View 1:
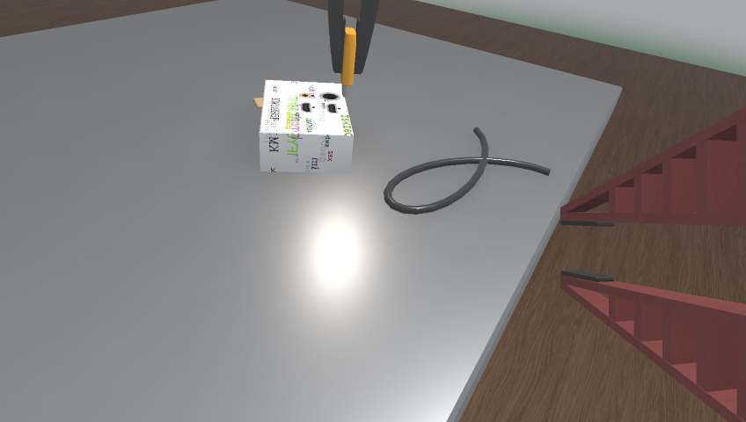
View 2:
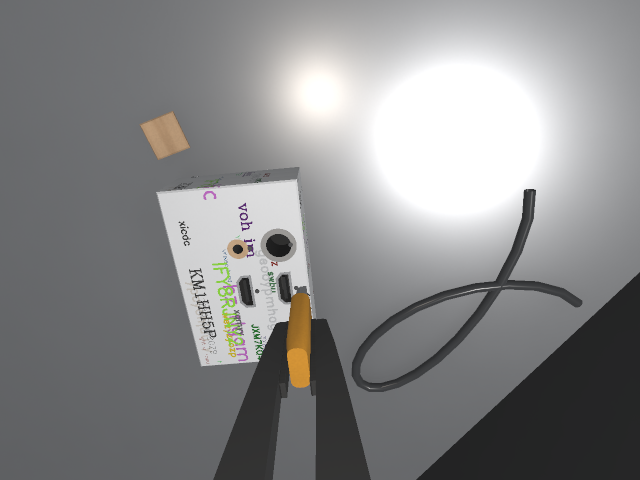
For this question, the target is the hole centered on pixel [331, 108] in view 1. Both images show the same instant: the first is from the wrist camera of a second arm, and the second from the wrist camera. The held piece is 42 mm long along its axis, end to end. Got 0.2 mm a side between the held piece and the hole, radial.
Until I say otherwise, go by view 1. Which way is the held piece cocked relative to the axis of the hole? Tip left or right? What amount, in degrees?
Left, 0.1°

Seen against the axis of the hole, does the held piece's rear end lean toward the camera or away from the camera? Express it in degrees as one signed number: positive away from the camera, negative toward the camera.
-0.3
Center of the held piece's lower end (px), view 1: [345, 94]
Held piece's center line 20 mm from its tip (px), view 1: [347, 65]
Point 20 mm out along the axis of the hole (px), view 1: [333, 80]
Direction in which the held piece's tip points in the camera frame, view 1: [-0.10, 0.81, 0.57]
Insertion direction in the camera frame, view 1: [-0.10, 0.82, 0.57]
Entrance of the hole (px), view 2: [284, 288]
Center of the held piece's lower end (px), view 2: [302, 300]
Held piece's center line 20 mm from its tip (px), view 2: [301, 328]
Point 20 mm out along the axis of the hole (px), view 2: [280, 312]
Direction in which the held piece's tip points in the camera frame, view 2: [-0.01, -0.37, 0.93]
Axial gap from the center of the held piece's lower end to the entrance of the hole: 11 mm
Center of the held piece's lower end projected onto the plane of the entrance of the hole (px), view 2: [303, 288]
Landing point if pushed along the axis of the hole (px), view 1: [344, 109]

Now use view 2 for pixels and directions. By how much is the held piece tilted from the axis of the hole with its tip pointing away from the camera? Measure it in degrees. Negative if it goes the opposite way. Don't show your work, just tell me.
-0.3
